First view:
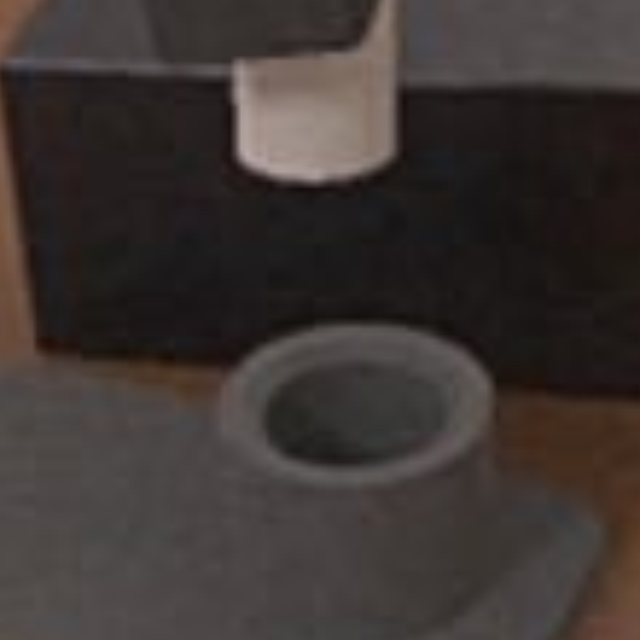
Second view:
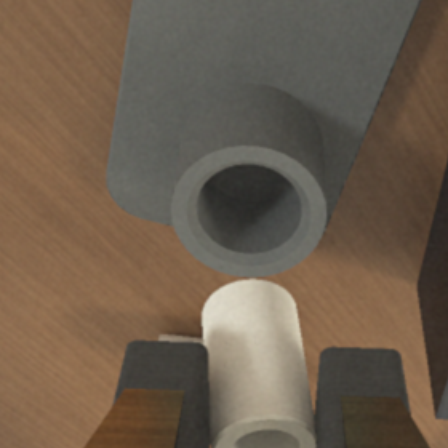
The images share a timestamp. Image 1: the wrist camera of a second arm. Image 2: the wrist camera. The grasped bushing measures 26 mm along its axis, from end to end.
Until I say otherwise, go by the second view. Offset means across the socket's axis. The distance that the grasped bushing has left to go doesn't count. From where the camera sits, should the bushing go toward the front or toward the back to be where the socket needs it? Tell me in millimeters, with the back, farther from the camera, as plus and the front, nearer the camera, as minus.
+2.3 mm

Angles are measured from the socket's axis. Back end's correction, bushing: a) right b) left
b

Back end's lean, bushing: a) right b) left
a

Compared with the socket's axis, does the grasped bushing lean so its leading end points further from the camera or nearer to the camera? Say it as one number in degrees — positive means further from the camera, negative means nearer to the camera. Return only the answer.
-1

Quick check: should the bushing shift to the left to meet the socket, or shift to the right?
It should shift to the left.
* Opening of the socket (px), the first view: (353, 401)
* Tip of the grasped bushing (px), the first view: (316, 148)
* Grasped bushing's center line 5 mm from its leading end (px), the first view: (315, 97)
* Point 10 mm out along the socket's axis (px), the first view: (348, 317)
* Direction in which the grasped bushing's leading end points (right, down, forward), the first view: [0.04, 0.89, 0.45]
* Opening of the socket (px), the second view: (248, 216)
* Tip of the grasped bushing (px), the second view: (249, 315)
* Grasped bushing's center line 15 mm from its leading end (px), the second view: (258, 390)
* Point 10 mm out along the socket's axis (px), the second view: (246, 252)
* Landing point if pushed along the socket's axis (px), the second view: (255, 205)
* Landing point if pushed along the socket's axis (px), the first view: (333, 393)

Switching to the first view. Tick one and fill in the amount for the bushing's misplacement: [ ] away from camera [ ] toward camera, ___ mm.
Away from camera, 1.5 mm
